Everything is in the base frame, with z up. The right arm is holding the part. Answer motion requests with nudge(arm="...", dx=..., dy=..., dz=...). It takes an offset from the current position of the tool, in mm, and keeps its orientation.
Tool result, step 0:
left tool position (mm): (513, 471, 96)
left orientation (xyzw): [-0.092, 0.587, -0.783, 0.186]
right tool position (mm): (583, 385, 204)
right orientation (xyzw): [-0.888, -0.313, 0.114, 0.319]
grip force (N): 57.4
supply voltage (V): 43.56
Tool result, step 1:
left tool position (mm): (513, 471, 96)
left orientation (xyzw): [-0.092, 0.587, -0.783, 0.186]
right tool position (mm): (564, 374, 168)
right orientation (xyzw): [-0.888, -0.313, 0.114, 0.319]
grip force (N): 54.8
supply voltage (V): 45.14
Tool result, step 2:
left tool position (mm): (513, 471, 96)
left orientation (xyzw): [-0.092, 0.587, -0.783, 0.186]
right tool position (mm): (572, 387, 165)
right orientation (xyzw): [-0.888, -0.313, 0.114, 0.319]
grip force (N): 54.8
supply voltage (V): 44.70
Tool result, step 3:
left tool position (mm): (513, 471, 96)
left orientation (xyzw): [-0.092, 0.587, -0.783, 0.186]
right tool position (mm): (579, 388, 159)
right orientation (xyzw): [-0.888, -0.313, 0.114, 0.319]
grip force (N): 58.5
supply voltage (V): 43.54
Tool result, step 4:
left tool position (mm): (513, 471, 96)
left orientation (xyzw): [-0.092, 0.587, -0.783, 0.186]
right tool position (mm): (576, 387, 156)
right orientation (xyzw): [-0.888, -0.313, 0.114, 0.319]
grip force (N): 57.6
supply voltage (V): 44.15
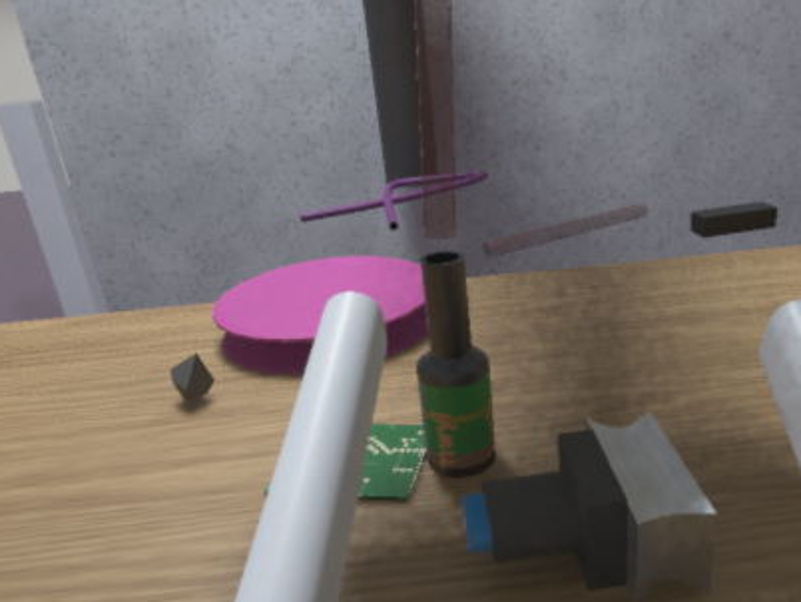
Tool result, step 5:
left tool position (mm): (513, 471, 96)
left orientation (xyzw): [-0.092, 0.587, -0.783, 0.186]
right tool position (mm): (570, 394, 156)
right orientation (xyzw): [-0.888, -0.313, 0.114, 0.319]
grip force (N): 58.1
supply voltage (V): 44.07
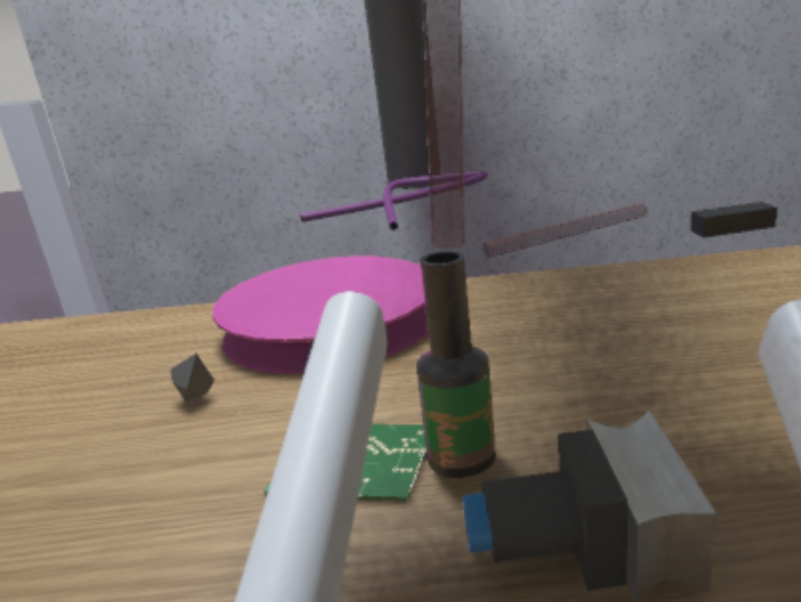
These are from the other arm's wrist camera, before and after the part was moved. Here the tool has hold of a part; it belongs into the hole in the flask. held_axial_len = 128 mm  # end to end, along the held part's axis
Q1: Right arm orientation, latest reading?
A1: [-0.888, -0.313, 0.114, 0.319]

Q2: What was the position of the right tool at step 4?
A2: (576, 387, 156)
